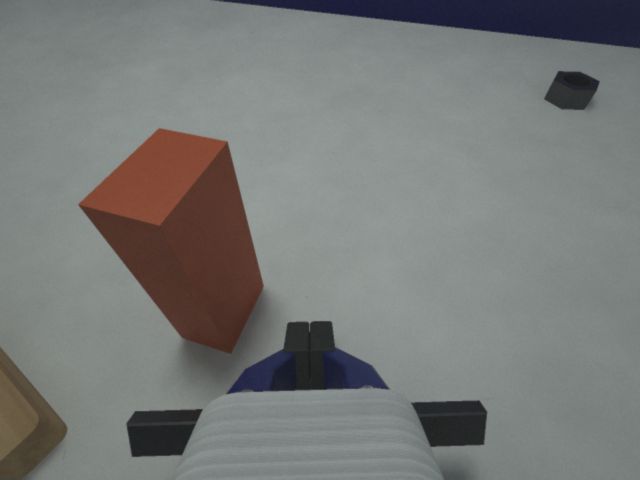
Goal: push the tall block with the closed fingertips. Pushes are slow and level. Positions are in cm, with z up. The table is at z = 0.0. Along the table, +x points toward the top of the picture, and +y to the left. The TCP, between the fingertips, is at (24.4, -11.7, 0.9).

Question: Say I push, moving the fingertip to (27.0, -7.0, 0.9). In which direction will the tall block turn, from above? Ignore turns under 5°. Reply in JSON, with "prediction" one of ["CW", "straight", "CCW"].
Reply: {"prediction": "CCW"}

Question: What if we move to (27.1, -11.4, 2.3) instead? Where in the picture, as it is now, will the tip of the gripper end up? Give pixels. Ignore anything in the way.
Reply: (303, 272)

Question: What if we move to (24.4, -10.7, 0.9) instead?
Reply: (285, 339)

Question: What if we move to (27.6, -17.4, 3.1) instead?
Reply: (434, 251)
